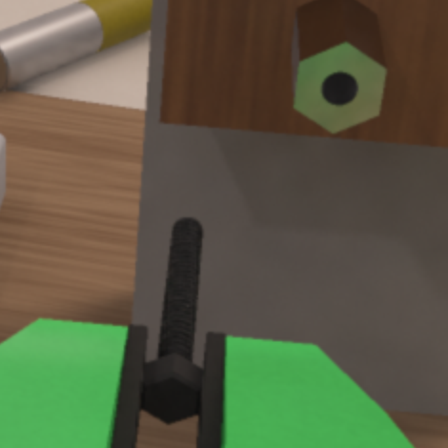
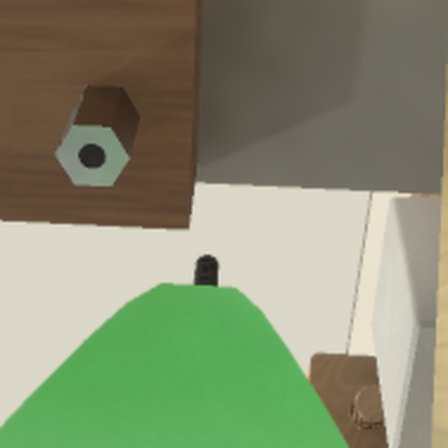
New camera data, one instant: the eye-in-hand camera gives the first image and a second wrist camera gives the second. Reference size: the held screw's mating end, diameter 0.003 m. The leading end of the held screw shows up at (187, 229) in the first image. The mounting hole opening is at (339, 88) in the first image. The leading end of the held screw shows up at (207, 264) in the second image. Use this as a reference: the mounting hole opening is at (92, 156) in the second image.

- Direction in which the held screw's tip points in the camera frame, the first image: [0.07, -0.55, 0.83]
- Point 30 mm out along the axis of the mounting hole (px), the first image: (357, 261)
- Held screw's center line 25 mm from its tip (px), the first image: (171, 387)
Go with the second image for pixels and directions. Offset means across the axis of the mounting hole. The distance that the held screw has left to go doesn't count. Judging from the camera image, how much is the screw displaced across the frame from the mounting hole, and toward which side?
16.3 mm toward the right
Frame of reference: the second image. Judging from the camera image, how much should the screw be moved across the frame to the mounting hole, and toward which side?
16.3 mm toward the left
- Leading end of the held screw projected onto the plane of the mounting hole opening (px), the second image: (208, 253)
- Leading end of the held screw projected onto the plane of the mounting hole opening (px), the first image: (189, 215)
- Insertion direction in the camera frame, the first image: [0.06, -0.54, 0.84]
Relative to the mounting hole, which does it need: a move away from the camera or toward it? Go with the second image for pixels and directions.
toward
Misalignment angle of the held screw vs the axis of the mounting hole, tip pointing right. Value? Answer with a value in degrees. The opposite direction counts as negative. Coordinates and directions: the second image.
0
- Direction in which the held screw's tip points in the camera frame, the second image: [0.06, -0.55, 0.83]
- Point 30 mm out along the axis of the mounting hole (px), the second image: (50, 284)
